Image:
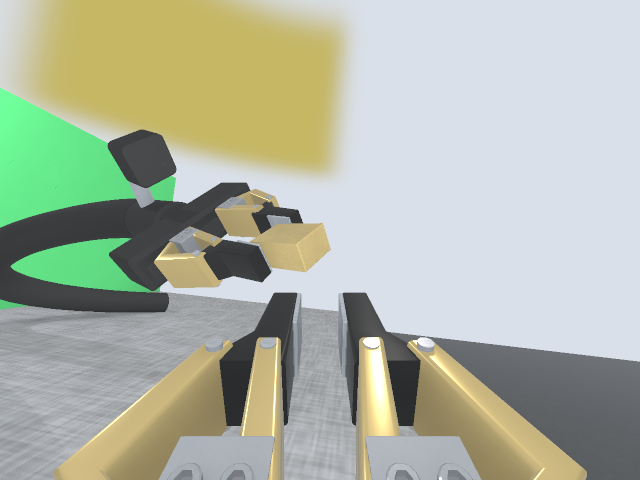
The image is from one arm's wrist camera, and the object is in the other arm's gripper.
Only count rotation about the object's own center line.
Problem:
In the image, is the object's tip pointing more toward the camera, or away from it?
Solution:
toward

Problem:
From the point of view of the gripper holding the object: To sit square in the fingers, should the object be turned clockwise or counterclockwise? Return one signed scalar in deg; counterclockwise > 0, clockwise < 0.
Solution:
-8.4

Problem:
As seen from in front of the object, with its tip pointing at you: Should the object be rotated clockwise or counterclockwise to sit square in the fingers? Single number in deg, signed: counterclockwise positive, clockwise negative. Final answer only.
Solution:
8.4
